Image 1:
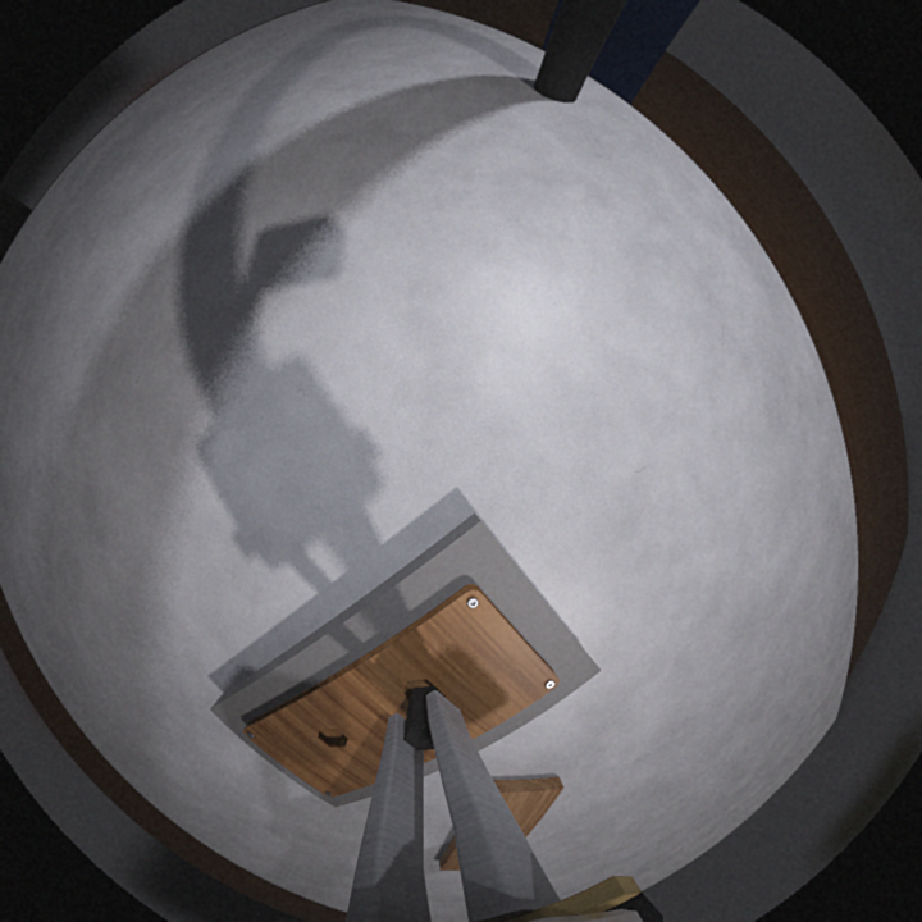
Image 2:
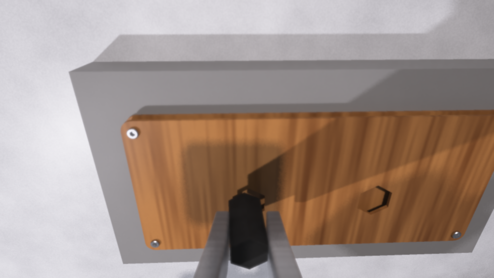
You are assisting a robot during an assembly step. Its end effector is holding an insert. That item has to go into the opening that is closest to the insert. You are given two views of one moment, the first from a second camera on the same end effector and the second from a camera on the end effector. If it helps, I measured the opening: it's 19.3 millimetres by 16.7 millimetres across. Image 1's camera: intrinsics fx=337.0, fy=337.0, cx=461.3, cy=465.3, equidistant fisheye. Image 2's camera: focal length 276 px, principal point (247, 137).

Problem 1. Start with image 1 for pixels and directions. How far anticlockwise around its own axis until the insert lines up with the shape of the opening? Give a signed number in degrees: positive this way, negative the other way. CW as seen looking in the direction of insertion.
0
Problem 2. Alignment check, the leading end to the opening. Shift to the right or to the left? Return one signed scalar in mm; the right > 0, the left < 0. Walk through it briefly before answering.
Leading end at (427, 697), opening at (420, 692)
Gap along the axis ≈ 4.2 mm
Pushed straight in, it lands at (427, 692)
Its miss has a component of 6.4 px to the right
Scale that way ≈ 2.02 px/mm
Offset = 6.4 / 2.02 = 3.2 mm
Answer: -3.2
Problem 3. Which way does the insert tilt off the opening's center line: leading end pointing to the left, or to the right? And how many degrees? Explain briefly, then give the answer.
Leading end at (427, 697)
20 mm back along its center line: (425, 725)
If it were straight, that would be at (427, 724)
The difference has a component of 2.2 px to the left
At about 2.3 px/mm, that's 2.2 / 2.3 = 1.0 mm
Its tail end leans asin(1.0 / 20) = 3° that way, so its leading end points to the right
Answer: Right, 3 deg
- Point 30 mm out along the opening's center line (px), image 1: (420, 733)
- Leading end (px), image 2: (244, 206)
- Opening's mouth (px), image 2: (248, 203)
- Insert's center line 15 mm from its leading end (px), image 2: (246, 228)
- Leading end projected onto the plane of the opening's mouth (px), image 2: (244, 200)
